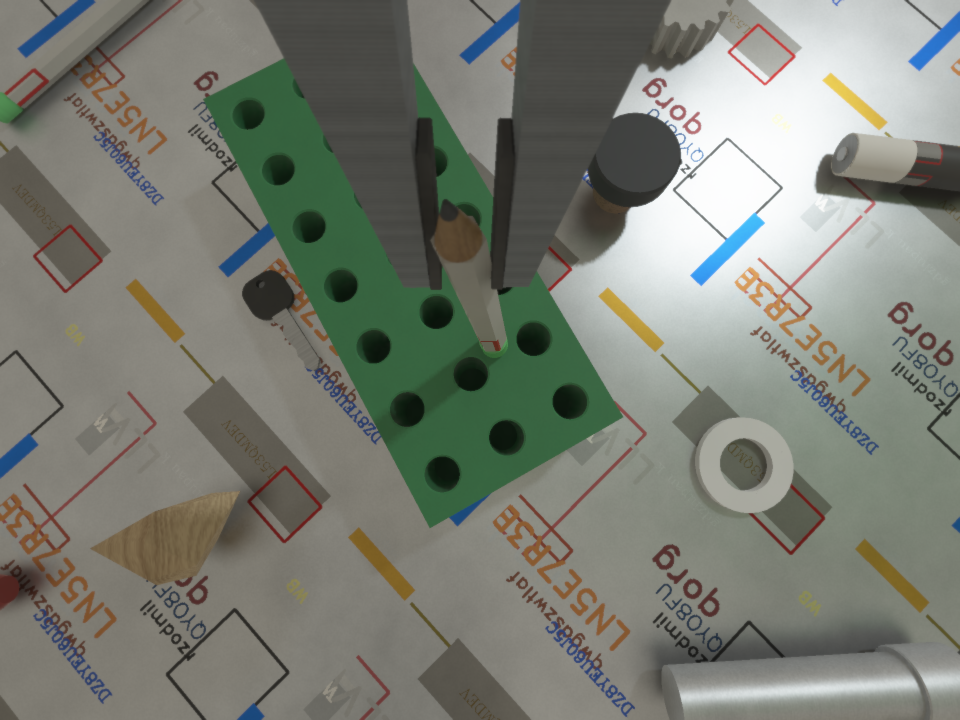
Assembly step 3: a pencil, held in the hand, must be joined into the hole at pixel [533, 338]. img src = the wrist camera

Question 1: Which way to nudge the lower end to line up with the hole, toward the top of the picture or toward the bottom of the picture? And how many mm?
up, 2 mm
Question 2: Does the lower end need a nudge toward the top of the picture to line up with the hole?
yes
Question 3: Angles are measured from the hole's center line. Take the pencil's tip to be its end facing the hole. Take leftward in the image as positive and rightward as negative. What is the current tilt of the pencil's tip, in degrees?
-4.9°
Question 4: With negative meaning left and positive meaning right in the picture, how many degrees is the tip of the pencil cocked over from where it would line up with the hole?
4.9°
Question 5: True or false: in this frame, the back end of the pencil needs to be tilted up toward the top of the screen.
False
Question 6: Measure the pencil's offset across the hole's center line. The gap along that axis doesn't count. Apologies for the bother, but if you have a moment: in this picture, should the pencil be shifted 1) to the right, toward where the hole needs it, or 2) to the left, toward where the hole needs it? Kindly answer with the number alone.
1
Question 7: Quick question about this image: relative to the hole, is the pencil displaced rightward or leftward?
It's displaced leftward.
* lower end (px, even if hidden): [494, 345]
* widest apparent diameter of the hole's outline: 34 px
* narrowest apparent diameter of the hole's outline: 33 px
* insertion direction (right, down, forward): [0.01, 0.13, 0.99]
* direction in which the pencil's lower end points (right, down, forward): [0.09, 0.16, 0.98]
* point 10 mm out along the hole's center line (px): [536, 334]
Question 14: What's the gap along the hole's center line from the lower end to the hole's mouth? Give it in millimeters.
Unclear from nearly end-on: about 0 to 18 mm. A look from the side would help.
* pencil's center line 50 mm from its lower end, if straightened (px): [498, 316]
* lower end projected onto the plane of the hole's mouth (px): [494, 345]
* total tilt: 5.2 degrees
